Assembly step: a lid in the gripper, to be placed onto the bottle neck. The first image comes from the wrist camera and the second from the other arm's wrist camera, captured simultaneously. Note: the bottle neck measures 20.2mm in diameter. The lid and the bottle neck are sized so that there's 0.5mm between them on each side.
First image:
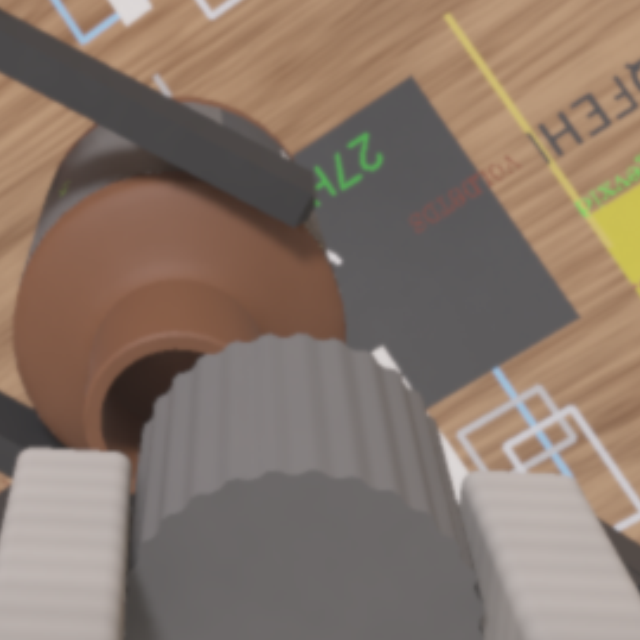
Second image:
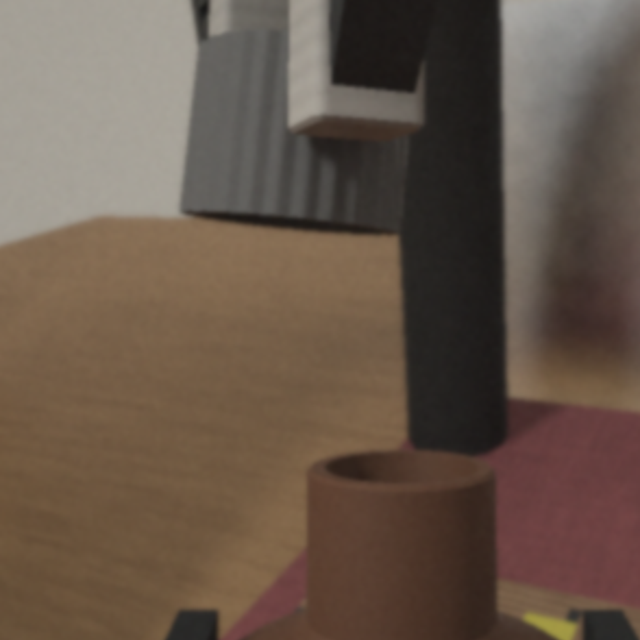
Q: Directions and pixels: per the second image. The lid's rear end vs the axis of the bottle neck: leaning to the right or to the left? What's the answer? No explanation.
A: Right
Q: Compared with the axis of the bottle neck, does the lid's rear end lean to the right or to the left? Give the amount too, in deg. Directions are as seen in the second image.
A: Right, 5 degrees
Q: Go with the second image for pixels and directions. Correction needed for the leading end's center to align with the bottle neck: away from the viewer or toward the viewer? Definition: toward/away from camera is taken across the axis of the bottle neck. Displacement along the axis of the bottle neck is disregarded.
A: Toward
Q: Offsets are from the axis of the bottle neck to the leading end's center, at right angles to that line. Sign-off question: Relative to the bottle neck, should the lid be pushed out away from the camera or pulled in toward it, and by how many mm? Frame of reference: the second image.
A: In toward the camera, 4.5 mm
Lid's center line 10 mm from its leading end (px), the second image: (299, 139)
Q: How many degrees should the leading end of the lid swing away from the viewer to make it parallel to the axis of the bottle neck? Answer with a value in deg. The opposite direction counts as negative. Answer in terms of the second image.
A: 0
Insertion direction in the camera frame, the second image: [0.00, 0.99, -0.11]
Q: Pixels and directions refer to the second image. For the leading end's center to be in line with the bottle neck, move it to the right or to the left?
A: Right
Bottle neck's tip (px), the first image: (178, 421)
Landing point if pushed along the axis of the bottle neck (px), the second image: (288, 459)
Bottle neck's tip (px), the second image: (401, 466)
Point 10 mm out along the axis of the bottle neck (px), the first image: (178, 469)
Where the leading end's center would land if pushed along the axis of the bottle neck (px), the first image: (268, 340)
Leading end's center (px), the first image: (290, 469)
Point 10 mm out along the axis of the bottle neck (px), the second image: (400, 372)
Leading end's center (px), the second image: (291, 224)
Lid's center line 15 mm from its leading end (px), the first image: (297, 585)
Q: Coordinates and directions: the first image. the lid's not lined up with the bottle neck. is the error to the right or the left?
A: to the right
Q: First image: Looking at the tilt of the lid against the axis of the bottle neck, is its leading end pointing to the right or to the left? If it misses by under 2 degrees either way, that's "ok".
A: Right
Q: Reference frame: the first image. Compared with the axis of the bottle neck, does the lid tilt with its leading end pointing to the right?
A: Yes
